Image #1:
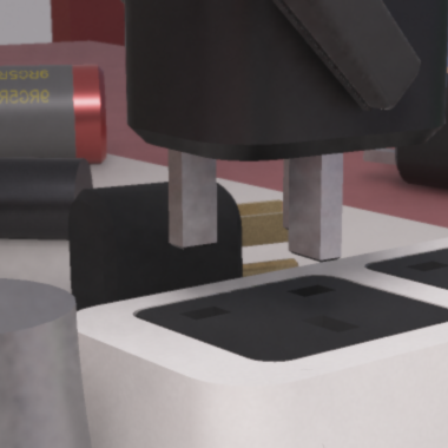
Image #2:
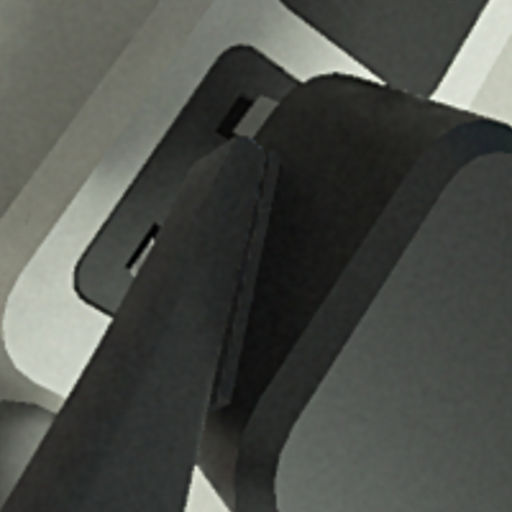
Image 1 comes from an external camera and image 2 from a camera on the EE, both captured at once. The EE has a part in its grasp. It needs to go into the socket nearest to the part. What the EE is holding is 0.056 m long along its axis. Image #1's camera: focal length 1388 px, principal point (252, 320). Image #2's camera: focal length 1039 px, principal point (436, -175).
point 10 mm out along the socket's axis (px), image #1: (298, 251)
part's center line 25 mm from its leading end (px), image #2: (331, 277)
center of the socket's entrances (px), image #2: (244, 214)
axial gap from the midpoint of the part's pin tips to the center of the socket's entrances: 10.0 mm
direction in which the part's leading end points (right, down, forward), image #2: [-0.53, 0.06, 0.85]

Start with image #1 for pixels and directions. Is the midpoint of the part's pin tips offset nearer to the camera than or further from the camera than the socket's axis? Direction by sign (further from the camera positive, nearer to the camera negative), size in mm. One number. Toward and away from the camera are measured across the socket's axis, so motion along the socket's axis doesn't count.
2.2

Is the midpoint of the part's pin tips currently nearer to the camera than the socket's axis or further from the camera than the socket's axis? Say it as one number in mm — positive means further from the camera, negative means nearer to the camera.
2.2

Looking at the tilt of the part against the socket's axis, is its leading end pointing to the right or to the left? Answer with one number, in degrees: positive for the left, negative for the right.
0
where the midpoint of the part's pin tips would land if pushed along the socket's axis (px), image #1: (285, 309)
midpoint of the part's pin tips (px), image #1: (285, 247)
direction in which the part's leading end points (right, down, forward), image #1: [0.00, 0.96, 0.27]
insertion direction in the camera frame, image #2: [-0.52, 0.06, 0.85]
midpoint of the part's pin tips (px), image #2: (254, 223)
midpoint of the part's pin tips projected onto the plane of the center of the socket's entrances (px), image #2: (229, 205)
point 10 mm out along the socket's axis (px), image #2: (270, 232)

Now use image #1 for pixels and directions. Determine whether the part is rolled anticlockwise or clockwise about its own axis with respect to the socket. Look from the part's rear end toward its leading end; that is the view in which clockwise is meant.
clockwise

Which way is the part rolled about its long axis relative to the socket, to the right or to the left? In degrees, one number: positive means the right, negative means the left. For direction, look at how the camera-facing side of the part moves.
-4
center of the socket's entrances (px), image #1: (298, 313)
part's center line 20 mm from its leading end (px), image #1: (286, 119)

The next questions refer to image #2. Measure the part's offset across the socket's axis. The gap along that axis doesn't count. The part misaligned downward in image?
No

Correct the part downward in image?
Yes
